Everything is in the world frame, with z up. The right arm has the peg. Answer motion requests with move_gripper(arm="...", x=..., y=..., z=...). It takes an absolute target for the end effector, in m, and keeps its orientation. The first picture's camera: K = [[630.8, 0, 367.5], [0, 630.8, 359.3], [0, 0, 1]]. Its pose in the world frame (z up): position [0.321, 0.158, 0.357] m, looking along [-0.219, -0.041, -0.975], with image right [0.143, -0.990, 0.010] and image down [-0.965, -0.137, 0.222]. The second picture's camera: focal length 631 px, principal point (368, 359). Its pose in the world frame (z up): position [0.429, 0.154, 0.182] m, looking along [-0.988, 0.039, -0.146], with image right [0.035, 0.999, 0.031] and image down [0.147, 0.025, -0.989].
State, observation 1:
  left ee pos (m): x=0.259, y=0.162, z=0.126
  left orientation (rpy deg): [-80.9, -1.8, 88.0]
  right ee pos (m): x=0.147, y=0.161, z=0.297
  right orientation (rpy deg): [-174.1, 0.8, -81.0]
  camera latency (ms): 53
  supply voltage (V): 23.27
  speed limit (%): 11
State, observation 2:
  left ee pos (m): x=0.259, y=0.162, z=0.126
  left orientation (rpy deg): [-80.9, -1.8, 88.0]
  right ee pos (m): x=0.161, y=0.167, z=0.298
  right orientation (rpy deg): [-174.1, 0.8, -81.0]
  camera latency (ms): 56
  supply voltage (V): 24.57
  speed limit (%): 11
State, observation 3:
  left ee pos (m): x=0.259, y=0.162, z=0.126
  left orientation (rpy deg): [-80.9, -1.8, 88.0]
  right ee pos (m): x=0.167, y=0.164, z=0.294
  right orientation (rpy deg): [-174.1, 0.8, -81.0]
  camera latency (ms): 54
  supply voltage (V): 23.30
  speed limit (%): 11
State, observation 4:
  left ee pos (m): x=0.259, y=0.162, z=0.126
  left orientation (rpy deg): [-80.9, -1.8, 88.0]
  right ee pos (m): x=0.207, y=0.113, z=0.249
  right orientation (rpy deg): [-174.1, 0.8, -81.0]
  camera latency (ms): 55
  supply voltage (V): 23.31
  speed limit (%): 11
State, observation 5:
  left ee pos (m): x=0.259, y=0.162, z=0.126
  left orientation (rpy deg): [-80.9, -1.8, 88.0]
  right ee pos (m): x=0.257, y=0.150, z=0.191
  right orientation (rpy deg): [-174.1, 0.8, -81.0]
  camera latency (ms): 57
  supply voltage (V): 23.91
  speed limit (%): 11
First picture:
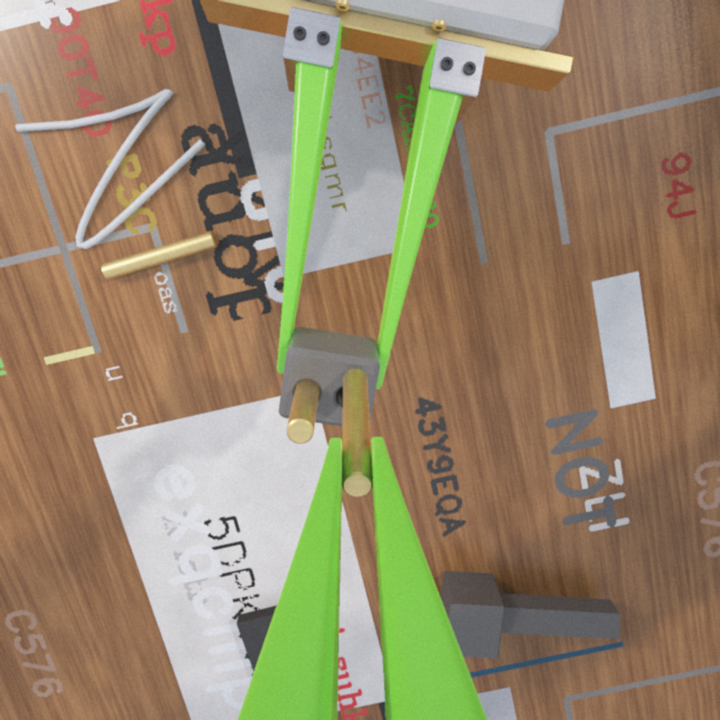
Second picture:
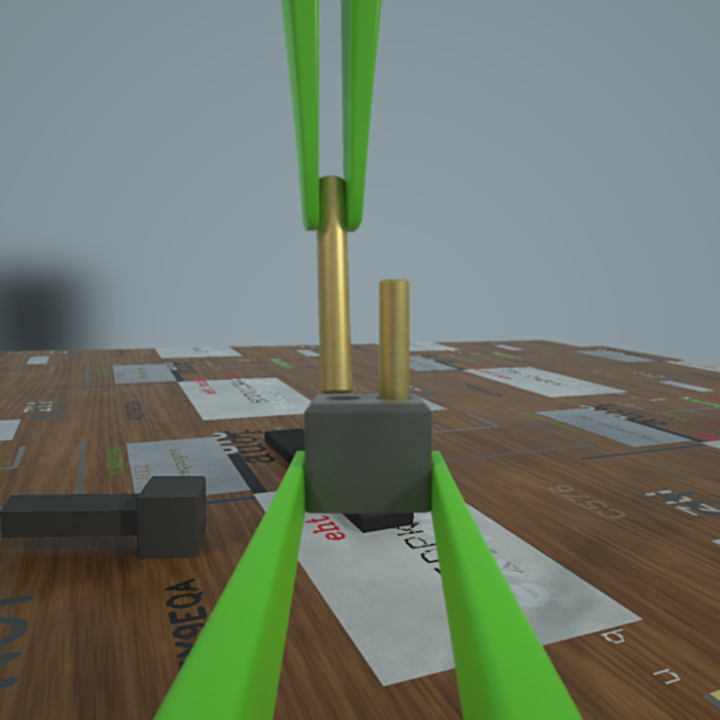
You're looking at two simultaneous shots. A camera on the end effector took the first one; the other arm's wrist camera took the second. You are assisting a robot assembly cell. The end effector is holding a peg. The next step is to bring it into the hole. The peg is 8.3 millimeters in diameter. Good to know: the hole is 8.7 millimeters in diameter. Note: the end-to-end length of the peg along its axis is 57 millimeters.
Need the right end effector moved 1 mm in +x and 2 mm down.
move_gripper(arm="right", x=0.258, y=0.150, z=0.189)
